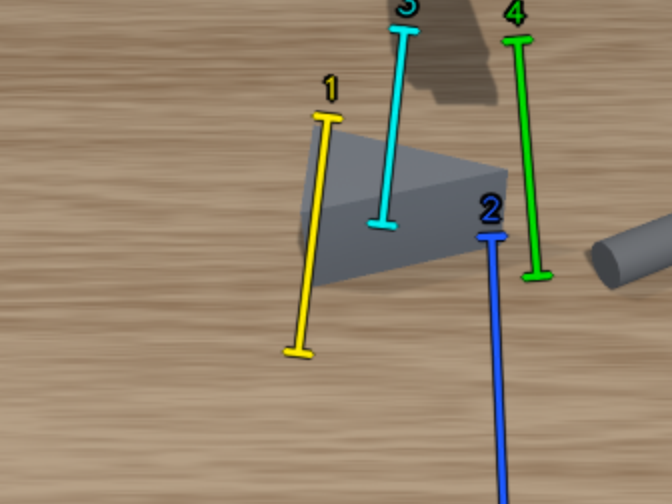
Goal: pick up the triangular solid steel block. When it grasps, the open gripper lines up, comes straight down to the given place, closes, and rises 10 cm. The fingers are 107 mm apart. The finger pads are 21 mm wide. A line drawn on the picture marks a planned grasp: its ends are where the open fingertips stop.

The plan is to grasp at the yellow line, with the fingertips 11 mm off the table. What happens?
It's held firmly, and lifts cleanly.
